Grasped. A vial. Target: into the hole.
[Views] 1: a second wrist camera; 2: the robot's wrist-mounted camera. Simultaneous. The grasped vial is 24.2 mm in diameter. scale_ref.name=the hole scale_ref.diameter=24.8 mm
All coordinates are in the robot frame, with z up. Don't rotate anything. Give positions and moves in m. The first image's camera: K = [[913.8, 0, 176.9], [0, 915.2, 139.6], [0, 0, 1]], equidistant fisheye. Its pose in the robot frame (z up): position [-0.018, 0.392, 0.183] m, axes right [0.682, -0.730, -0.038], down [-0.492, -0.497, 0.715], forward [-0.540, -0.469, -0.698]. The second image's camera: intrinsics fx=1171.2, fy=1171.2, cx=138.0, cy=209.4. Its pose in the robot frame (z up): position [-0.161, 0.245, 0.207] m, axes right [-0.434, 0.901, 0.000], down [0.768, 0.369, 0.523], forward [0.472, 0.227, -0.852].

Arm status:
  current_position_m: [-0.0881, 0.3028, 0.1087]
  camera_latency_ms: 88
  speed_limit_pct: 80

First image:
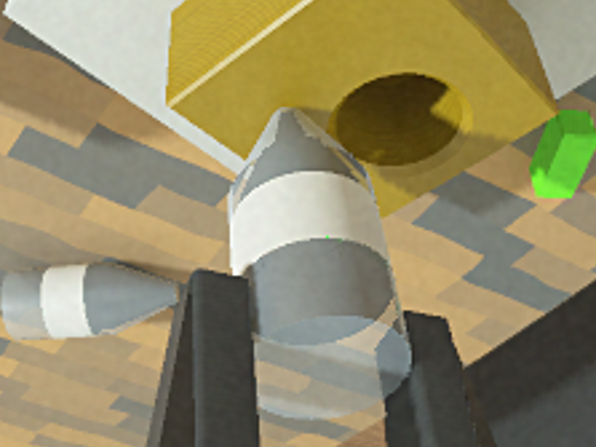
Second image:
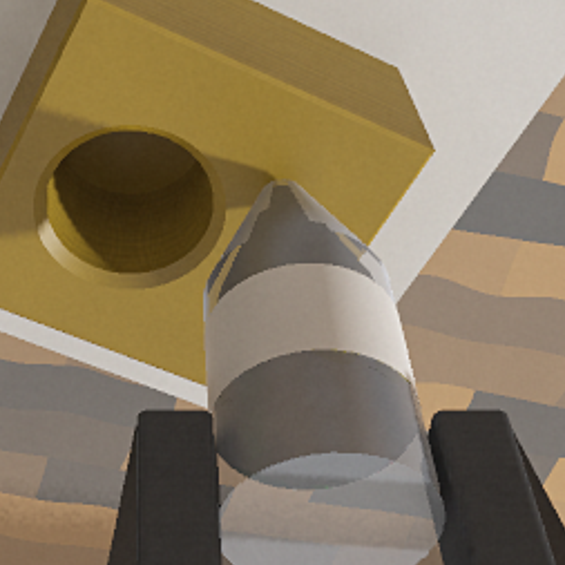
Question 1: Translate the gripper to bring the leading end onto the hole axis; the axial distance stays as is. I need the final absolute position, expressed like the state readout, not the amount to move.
[-0.0754, 0.2847, 0.1087]
